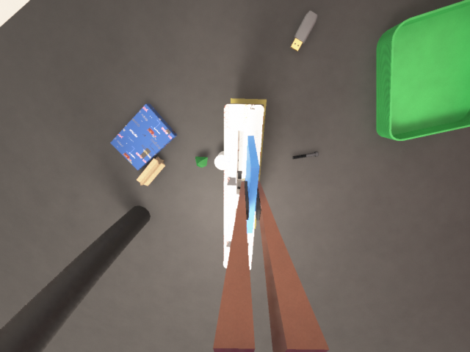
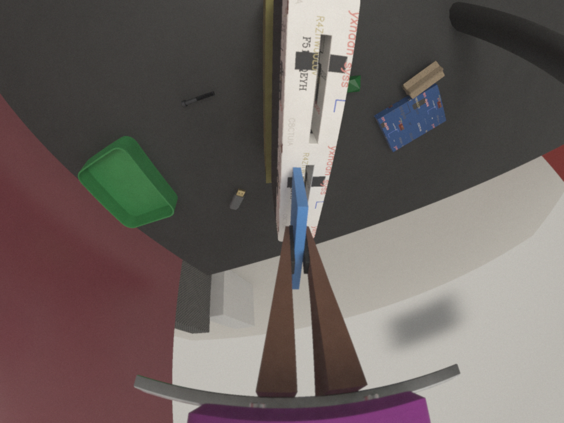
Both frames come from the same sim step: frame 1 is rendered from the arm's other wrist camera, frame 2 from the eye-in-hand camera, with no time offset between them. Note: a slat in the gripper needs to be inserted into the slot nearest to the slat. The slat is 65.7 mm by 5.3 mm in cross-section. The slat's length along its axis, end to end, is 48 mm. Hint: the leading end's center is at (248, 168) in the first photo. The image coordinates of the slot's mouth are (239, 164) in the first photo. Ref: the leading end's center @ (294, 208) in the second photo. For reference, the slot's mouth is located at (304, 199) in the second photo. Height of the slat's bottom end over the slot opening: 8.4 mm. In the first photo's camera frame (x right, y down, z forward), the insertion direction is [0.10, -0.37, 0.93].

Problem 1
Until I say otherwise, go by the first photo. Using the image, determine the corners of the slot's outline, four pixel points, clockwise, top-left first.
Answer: (237, 130), (244, 130), (241, 194), (235, 194)

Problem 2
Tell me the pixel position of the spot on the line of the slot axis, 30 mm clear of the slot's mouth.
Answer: (236, 176)

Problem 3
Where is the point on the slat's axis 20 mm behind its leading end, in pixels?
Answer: (249, 181)

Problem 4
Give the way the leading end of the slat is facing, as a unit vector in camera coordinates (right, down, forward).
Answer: [0.01, -0.59, 0.81]

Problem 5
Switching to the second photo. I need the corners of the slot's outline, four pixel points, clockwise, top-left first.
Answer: (306, 165), (314, 165), (303, 226), (297, 226)

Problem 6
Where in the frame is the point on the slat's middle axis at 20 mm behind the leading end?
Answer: (296, 225)

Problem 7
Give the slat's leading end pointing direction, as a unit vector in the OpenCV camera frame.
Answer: [0.01, -0.59, 0.81]

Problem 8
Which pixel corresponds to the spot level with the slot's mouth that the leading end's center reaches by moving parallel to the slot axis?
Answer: (293, 200)

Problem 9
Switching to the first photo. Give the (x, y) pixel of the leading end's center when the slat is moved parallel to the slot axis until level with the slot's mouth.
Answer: (248, 165)

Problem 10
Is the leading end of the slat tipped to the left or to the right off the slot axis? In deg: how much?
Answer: 7 degrees left

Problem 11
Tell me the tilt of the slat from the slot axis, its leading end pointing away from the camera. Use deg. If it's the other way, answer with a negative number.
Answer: -13

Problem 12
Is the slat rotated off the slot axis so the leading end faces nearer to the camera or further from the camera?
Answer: nearer

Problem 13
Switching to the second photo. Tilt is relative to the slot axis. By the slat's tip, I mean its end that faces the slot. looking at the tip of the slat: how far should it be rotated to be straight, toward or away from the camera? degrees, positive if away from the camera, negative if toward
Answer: -15°

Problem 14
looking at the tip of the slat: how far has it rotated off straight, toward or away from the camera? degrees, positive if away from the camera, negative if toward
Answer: +15°
